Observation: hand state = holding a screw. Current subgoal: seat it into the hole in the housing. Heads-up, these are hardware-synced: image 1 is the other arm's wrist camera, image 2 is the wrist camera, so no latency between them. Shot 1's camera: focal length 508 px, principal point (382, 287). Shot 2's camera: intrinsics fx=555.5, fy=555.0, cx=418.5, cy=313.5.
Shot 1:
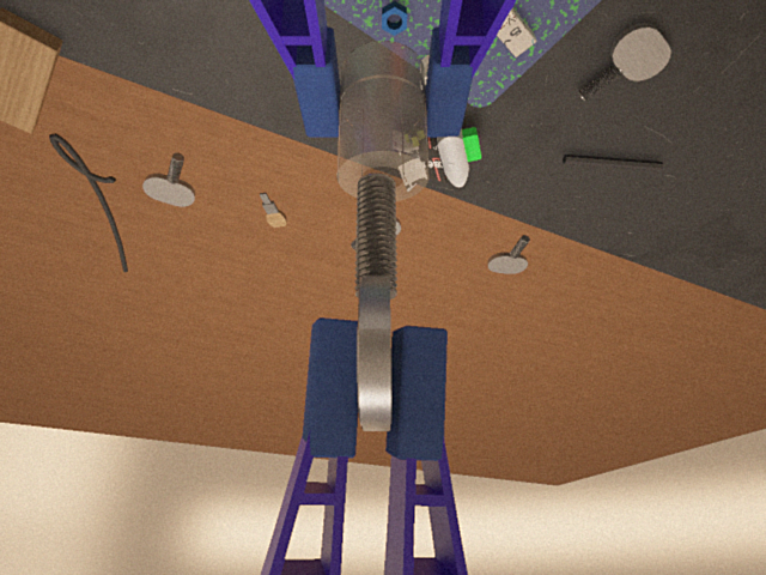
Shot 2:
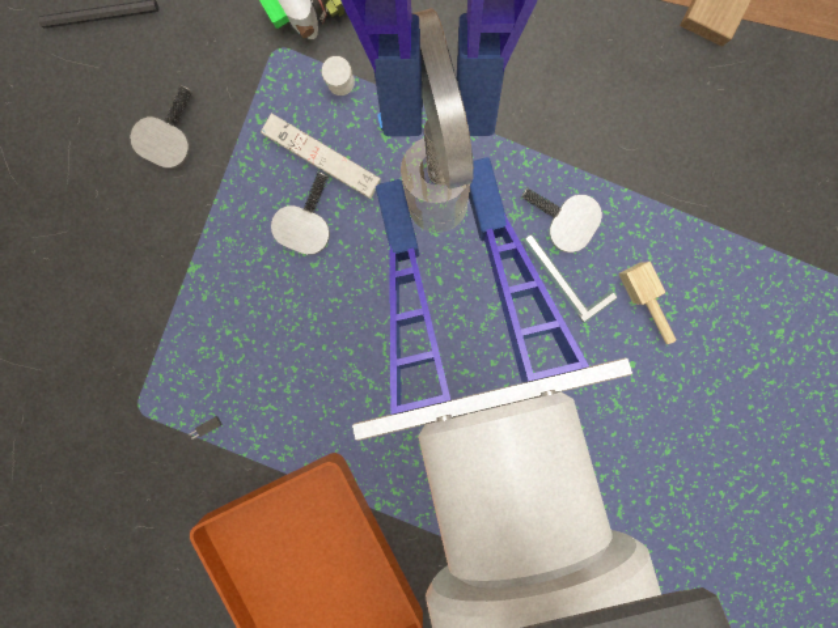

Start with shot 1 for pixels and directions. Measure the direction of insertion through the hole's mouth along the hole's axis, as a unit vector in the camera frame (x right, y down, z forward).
[0.00, -0.93, 0.36]
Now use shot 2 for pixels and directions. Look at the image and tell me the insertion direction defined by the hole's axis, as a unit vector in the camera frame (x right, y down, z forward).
[0.05, 0.14, 0.99]
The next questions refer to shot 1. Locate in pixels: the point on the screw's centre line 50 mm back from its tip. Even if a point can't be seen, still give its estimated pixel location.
(375, 382)
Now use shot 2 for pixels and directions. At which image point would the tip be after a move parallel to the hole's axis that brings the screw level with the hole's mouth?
(442, 175)
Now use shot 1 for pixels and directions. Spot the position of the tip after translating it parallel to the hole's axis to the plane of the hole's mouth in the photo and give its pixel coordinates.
(376, 172)
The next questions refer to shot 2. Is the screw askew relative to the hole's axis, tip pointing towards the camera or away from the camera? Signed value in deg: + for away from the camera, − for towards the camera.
0
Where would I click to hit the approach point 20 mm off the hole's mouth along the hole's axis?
(434, 142)
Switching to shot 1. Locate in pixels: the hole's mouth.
(382, 178)
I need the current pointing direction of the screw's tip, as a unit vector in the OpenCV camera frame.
[0.00, -0.93, 0.36]
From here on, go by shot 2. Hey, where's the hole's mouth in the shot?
(435, 169)
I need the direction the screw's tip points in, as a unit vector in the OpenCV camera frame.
[0.05, 0.14, 0.99]
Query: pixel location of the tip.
(442, 171)
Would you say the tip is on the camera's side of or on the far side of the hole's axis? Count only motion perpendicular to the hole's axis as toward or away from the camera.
camera's side
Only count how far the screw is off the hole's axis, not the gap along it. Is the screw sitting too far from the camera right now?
No
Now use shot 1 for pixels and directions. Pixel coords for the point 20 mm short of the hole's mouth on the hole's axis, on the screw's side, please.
(382, 248)
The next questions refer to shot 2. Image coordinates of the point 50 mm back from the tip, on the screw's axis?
(440, 89)
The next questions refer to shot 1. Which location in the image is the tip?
(376, 183)
